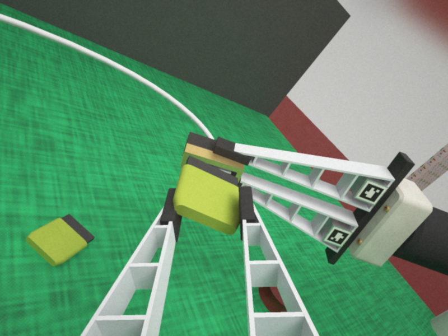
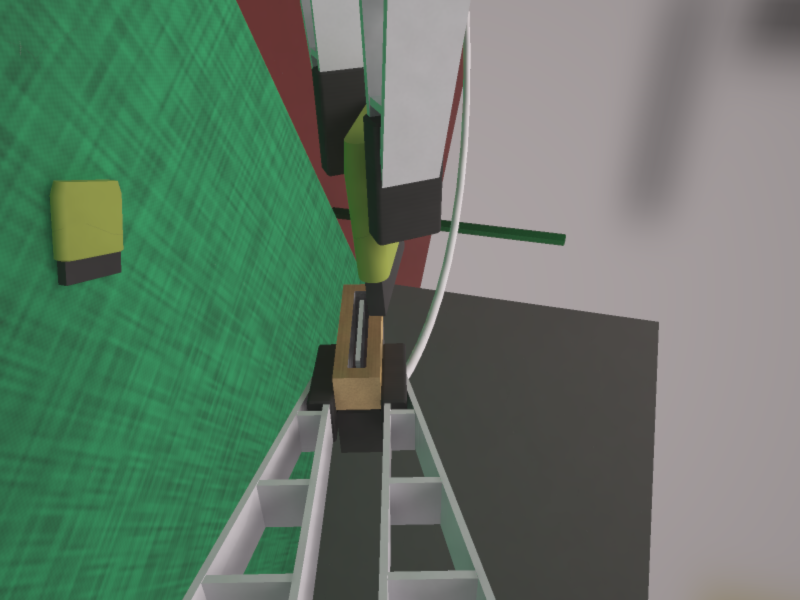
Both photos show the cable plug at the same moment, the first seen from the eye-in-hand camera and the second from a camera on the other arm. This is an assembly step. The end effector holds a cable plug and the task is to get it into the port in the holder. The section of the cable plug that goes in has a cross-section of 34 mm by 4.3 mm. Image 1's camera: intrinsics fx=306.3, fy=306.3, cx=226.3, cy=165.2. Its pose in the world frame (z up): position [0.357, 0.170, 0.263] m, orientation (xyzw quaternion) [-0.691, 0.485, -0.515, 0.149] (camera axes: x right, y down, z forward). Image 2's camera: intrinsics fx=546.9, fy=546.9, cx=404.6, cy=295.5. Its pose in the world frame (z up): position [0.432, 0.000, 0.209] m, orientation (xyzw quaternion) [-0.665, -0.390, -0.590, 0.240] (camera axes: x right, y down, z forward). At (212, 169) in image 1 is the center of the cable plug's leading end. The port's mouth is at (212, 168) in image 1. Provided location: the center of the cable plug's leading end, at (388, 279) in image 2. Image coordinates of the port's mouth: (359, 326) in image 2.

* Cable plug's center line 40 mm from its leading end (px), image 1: (206, 213)
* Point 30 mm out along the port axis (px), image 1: (210, 194)
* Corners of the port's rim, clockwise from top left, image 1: (188, 157), (237, 172), (234, 178), (186, 163)
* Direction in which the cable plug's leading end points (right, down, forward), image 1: [0.04, -0.56, 0.82]
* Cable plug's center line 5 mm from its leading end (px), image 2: (386, 263)
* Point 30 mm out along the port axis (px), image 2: (353, 236)
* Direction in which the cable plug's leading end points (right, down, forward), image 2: [0.07, 0.81, 0.58]
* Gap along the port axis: 15 mm
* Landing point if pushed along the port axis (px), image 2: (389, 321)
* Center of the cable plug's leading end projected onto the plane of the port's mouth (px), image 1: (213, 156)
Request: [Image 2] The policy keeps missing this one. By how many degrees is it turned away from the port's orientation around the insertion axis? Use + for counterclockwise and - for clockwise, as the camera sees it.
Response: -9°
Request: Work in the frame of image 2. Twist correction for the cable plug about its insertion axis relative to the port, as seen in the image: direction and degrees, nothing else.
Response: counterclockwise 9°
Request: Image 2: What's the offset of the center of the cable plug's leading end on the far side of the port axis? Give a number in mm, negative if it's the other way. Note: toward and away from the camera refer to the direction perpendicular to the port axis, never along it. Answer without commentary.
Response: +1
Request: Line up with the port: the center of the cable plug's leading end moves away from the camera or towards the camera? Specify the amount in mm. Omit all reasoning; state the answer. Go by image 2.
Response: Towards, 1 mm
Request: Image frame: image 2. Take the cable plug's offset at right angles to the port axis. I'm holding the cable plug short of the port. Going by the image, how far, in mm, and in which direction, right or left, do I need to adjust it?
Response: 9 mm, left
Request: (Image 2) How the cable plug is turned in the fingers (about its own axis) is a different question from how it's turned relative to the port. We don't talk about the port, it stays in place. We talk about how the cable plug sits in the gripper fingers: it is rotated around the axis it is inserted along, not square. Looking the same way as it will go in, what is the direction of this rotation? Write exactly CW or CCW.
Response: CW
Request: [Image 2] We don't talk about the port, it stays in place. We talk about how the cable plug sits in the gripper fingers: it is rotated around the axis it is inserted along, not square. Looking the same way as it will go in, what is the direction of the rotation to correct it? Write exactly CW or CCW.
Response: CCW
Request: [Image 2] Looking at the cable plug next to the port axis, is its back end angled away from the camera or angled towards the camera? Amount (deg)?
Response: Away, 1°
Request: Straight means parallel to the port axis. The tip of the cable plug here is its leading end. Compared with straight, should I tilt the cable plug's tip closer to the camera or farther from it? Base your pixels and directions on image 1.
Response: Farther from the camera.
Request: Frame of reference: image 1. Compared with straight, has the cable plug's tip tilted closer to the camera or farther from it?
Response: Closer to the camera.
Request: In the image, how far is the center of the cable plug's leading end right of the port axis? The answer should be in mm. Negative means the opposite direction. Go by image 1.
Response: 0
